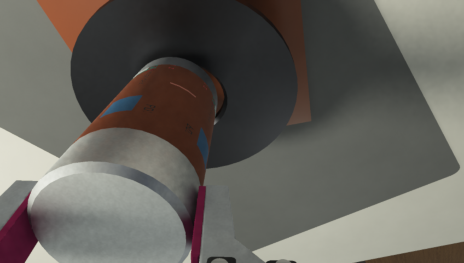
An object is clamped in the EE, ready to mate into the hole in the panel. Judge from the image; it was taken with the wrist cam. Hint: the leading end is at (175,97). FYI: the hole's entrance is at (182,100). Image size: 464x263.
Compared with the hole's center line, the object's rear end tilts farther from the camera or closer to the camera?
closer
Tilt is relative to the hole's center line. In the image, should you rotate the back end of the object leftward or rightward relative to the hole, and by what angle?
Rightward, 6.0°
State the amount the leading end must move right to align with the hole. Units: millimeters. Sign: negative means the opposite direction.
4.1
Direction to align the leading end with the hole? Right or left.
right
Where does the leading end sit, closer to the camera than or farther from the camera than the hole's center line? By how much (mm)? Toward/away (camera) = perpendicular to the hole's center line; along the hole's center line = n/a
8.7 mm closer
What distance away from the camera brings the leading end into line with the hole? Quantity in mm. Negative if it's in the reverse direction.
8.7
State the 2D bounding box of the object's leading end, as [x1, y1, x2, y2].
[137, 59, 213, 131]
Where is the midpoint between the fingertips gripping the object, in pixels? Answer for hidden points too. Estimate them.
(126,198)
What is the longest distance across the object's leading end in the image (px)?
78
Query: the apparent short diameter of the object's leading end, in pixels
69
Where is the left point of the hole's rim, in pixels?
(140,92)
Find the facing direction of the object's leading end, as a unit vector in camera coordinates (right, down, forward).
[0.02, -0.49, 0.87]
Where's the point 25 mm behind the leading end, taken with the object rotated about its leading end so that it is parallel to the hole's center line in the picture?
(170,127)
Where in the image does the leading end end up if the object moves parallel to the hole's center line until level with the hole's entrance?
(177,87)
